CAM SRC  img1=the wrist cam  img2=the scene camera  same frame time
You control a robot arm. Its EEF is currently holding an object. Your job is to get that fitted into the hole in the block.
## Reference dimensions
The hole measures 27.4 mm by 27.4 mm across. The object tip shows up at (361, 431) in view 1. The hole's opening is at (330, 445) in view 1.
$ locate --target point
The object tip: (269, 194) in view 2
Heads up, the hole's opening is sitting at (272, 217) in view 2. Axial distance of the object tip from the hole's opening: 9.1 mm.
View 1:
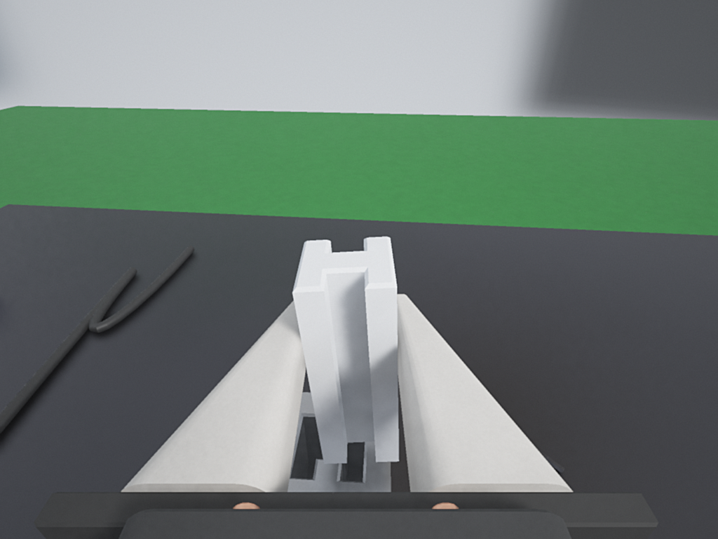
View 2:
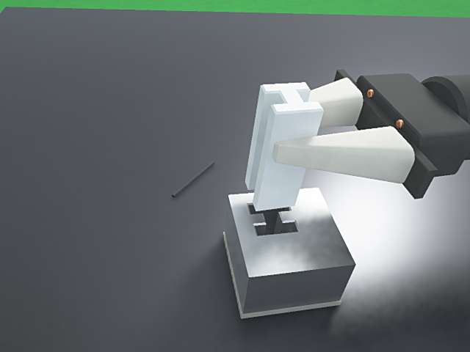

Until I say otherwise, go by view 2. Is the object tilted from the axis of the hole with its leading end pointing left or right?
left

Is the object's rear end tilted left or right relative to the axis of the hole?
right

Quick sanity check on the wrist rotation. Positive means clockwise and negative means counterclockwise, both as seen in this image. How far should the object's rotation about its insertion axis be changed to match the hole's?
3°

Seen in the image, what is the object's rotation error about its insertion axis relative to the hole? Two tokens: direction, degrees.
anticlockwise 3

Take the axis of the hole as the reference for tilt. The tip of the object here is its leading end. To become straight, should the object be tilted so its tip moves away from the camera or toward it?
It should be tilted so its tip moves toward the camera.

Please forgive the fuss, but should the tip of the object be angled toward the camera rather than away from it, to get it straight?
Yes

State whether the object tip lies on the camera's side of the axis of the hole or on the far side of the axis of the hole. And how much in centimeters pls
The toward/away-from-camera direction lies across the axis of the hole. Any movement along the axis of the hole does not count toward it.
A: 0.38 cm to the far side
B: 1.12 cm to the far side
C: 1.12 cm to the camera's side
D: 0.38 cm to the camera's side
B
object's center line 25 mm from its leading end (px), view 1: (357, 387)
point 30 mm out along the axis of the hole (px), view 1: (327, 394)
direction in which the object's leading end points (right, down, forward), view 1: [0.06, 0.84, 0.54]
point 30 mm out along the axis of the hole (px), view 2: (279, 184)
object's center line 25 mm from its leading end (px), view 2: (275, 167)
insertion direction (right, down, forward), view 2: [-0.07, 0.75, 0.66]
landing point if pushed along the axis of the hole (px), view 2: (267, 203)
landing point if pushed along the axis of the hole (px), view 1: (361, 445)

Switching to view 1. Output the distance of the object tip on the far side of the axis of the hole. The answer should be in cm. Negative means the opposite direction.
-0.08

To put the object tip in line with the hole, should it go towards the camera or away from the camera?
away
